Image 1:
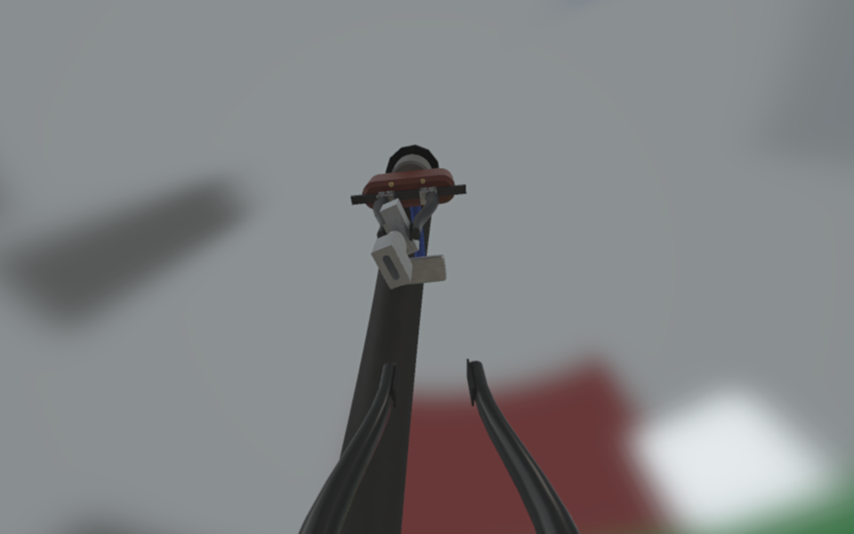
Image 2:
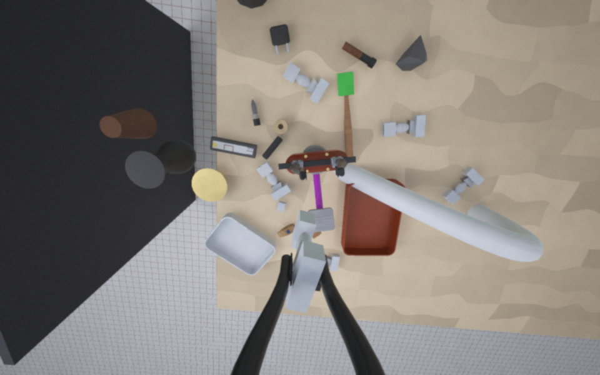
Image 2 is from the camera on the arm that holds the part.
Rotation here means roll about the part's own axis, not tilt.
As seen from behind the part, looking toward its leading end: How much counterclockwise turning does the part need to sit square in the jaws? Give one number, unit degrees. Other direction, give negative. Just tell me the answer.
18
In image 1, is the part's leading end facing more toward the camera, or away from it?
Toward
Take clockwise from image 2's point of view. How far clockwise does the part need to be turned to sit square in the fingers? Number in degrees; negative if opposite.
-18
